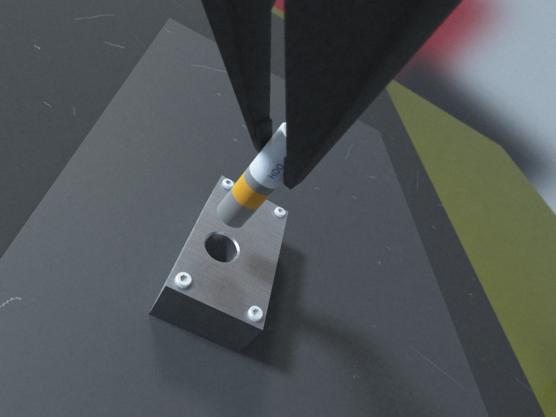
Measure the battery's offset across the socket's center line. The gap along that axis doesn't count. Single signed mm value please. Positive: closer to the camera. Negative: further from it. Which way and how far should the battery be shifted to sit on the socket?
-2.0

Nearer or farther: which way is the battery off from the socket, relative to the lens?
Nearer

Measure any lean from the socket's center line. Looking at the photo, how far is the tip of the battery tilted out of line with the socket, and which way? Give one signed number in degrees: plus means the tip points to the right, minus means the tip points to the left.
-5°

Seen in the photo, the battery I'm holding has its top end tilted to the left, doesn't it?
No

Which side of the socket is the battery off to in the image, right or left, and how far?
Left, 4.9 mm

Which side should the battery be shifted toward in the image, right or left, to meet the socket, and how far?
Right, 4.9 mm

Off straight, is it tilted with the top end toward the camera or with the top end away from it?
Top away

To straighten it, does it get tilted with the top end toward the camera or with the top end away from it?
Top toward
